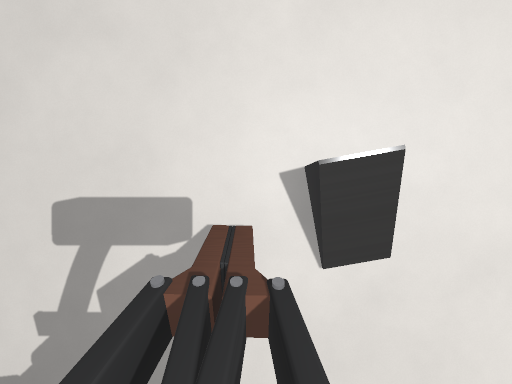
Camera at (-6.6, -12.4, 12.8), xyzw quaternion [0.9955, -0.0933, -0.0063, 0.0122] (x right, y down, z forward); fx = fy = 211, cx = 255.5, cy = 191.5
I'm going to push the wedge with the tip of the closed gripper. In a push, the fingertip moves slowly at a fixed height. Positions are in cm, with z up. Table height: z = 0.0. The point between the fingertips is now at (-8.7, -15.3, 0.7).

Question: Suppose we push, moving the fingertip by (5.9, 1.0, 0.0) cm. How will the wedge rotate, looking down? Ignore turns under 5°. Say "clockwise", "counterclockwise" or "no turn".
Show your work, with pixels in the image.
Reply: The push goes from (233, 241) to (330, 206).
In the image, it goes mostly right.
The center of mass is at (351, 198).
The push's line passes through the center of mass.
Pushing right, through the center of mass, slides it with almost no turn.
Answer: no turn
